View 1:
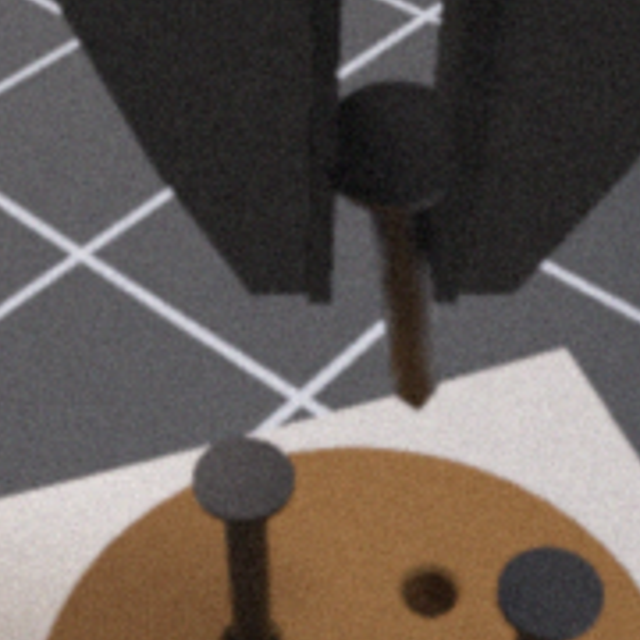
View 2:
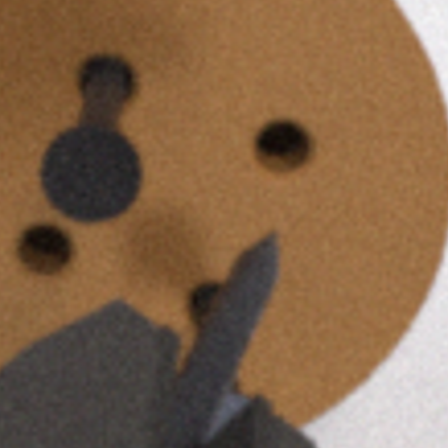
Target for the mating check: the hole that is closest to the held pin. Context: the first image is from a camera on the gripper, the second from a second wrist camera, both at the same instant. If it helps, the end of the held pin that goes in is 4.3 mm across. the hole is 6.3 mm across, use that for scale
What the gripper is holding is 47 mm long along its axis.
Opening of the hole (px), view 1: x=430, y=591
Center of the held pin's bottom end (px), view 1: x=417, y=408
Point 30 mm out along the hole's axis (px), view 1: x=453, y=422
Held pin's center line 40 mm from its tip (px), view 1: x=398, y=193
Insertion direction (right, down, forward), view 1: [-0.01, 0.74, 0.68]
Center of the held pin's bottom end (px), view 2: x=274, y=233
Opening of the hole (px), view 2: x=282, y=149
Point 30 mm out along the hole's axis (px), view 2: x=302, y=247
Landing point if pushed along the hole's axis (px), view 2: x=257, y=130
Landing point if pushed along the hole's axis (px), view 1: x=398, y=592

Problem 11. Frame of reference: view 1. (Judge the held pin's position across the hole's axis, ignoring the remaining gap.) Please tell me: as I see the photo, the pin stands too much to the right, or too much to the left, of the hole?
Too much to the left

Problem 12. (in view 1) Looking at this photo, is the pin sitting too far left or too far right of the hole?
It's sitting too far left.

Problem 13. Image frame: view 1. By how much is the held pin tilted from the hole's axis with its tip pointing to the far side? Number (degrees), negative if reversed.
20

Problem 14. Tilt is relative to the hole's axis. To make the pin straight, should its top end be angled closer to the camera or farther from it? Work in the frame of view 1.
It should be angled farther from the camera.

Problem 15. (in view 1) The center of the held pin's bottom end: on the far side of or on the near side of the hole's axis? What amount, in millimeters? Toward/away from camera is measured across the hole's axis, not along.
Near side, 0.7 mm

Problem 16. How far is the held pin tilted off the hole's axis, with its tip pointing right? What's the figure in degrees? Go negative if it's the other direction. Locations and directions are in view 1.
3

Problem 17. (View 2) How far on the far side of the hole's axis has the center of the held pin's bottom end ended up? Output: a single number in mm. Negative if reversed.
-2.8

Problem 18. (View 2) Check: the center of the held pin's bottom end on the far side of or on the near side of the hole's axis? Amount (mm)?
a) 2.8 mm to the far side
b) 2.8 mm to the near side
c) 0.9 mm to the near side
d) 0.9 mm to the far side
b
